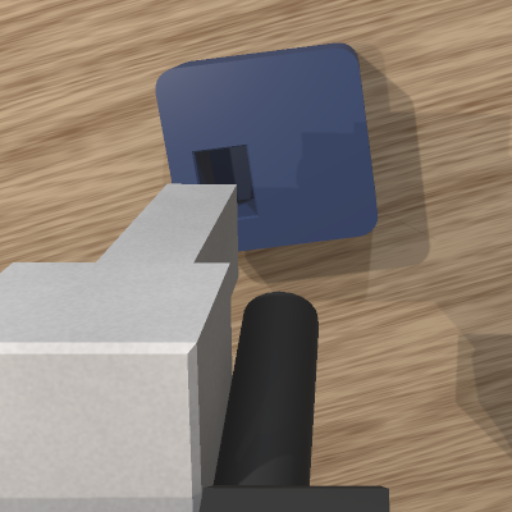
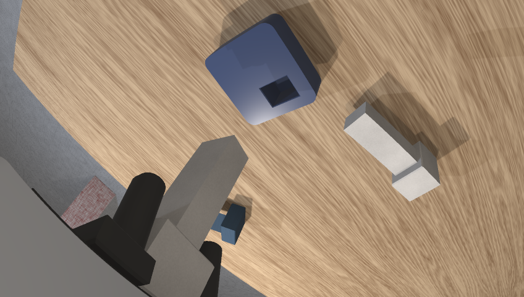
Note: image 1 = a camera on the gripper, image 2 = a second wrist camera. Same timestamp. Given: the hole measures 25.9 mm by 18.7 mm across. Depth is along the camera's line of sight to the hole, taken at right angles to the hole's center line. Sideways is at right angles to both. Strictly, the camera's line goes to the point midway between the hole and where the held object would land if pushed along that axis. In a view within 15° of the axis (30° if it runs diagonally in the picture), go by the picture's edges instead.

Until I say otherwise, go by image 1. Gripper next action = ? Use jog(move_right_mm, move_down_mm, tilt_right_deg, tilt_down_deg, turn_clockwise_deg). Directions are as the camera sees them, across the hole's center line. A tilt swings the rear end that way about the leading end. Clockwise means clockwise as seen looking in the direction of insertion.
jog(-7.8, 8.8, -1, 0, -8)
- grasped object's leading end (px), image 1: (203, 231)
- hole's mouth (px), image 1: (225, 184)
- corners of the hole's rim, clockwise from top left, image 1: (193, 152), (245, 146), (257, 215), (206, 222)
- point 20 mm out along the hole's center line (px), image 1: (215, 200)
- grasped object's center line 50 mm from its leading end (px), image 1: (153, 317)
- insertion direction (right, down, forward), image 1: [-0.02, -0.20, 0.98]
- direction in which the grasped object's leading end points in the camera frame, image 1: [-0.03, -0.19, 0.98]
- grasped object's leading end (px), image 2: (224, 150)
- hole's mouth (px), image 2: (279, 92)
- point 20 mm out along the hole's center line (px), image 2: (271, 105)
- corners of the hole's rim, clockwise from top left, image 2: (259, 88), (286, 75), (299, 95), (272, 106)
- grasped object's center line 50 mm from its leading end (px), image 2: (183, 215)
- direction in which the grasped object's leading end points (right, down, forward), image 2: [0.32, -0.63, 0.71]
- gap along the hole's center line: 77.4 mm
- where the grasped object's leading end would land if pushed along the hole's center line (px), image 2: (265, 86)
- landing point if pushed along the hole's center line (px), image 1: (246, 160)
